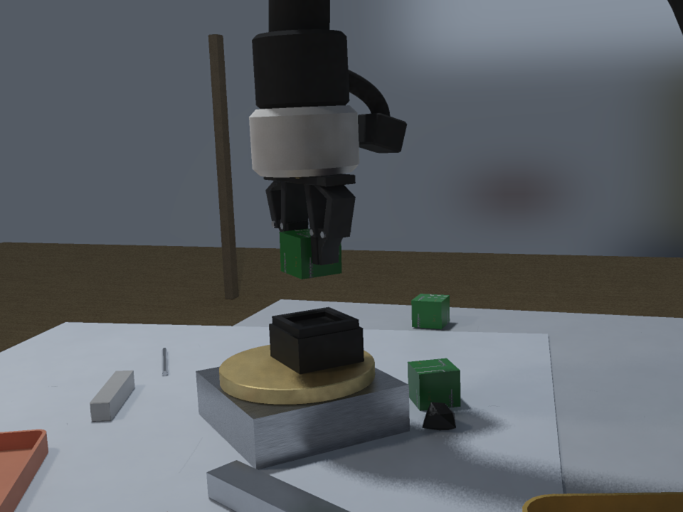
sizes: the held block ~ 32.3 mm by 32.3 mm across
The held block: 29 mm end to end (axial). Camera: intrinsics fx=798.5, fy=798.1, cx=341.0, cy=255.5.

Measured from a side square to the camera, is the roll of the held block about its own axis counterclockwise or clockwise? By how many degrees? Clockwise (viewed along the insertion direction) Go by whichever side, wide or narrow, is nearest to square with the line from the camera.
28 degrees counterclockwise

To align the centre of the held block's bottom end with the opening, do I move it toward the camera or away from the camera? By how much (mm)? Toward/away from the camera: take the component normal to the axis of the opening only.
Can't tell exactly from this view: probably between 4.0 mm toward and 8.0 mm away. A closer look or another angle would help.

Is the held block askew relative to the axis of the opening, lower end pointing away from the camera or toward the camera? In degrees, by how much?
2 degrees away

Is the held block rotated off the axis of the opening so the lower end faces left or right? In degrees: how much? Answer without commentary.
1 degree left
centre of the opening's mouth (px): [314, 317]
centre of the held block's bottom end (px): [311, 272]
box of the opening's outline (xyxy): [283, 309, 346, 326]
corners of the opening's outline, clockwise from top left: [283, 316], [324, 309], [346, 319], [303, 326]
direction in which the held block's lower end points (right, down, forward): [0.02, 0.98, 0.20]
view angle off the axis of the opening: 76 degrees
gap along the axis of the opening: 34.8 mm
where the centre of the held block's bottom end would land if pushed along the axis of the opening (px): [313, 319]
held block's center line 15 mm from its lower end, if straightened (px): [310, 251]
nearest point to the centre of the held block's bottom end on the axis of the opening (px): [312, 271]
